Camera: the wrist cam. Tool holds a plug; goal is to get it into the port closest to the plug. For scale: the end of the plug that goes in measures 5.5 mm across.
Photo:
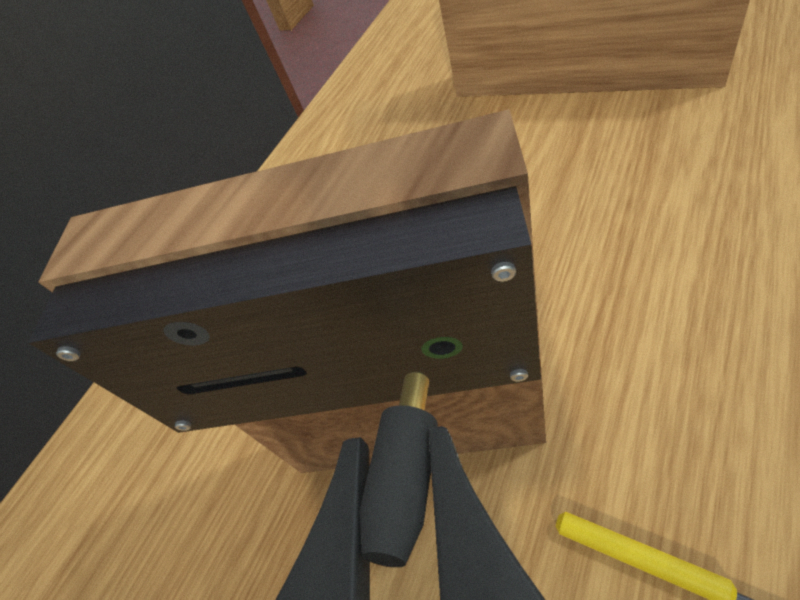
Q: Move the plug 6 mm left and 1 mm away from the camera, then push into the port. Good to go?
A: No. That move goes the wrong way. Tilt the plug's back end 12° right and 7° away from the camera, pivoting on its tip. Move the plug 6 mm right and 1 mm away from the camera. Then slide it straight in.
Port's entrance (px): [442, 348]
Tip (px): [417, 376]
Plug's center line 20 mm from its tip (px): [401, 461]
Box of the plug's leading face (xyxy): [408, 371, 425, 381]
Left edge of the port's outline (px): [428, 349]
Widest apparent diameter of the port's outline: 27 px
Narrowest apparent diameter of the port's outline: 14 px
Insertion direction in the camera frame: [-0.04, -0.80, 0.59]
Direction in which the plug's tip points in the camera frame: [0.17, -0.72, 0.67]
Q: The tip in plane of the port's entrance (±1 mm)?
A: No
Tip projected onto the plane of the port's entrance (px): [415, 347]
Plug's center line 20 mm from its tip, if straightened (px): [423, 467]
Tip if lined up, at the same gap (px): [445, 376]
